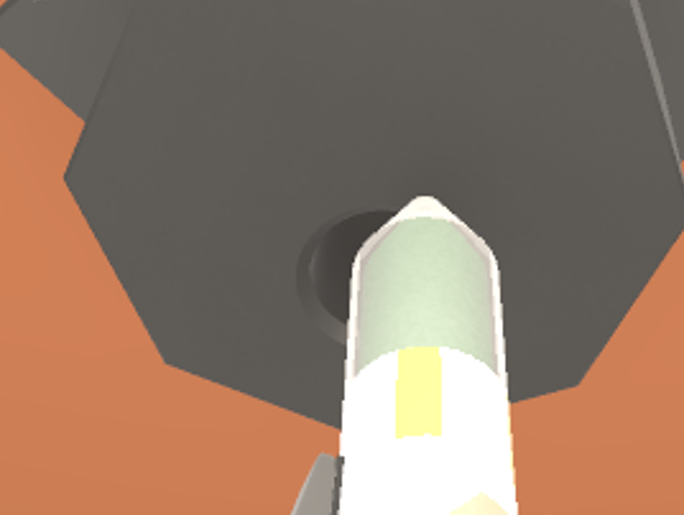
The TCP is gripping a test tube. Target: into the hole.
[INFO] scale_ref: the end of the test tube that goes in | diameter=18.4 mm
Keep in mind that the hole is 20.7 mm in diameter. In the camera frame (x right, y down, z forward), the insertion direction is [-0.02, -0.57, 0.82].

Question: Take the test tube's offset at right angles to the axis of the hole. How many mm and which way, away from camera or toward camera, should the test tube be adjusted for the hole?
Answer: 13 mm away from the camera.

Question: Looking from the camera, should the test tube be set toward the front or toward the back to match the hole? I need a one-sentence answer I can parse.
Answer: It should be set toward the back.

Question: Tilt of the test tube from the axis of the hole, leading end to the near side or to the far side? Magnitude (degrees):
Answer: 0°

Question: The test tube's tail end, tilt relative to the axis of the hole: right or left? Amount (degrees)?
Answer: 1° right
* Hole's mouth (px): (384, 281)
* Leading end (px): (425, 211)
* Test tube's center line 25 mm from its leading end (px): (425, 318)
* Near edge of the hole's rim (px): (387, 217)
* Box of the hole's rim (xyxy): [309, 217, 458, 342]
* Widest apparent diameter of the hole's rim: 149 px
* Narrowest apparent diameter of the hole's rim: 124 px
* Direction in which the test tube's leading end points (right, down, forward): [-0.04, -0.57, 0.82]
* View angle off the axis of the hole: 33°
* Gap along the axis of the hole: 2 mm
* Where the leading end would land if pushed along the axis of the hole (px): (425, 203)
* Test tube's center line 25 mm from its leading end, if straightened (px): (421, 317)
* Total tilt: 1°
